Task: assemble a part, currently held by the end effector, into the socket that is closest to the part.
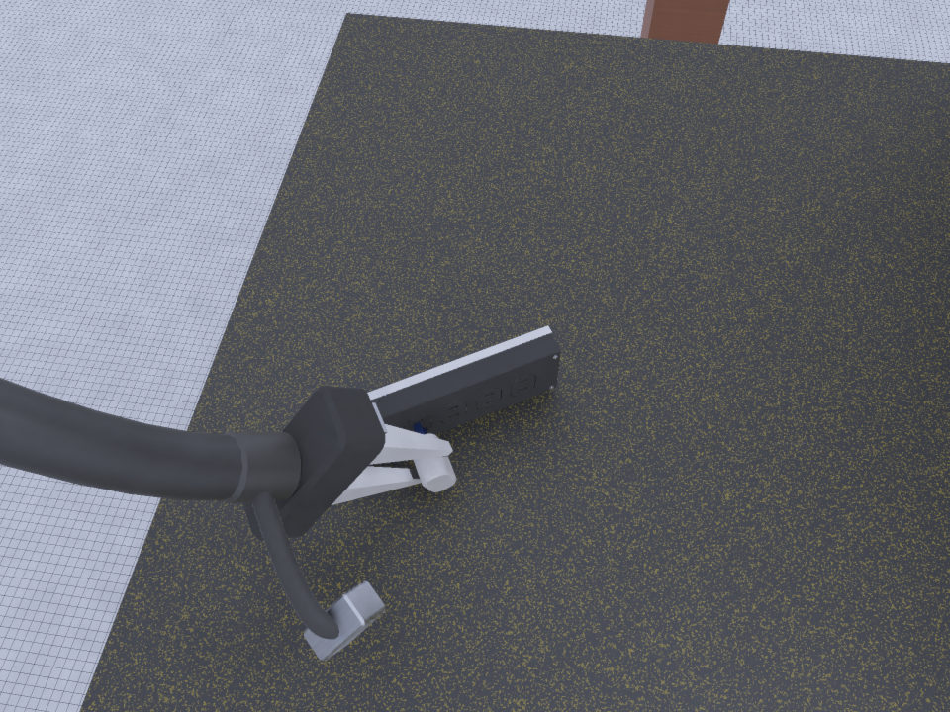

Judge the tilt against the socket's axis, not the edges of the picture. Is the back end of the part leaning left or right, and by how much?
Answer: Left, 4°

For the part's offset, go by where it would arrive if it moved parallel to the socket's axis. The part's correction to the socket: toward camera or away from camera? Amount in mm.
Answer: Away from camera, 3 mm.

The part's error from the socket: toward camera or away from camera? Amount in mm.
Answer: Toward camera, 3 mm.

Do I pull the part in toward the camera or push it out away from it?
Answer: Push it out away from the camera, 3 mm.

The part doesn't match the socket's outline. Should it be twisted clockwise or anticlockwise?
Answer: clockwise

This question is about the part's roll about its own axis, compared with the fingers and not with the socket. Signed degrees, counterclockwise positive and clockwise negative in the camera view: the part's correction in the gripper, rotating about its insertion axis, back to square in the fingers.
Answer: 31°

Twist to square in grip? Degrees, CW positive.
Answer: -31°
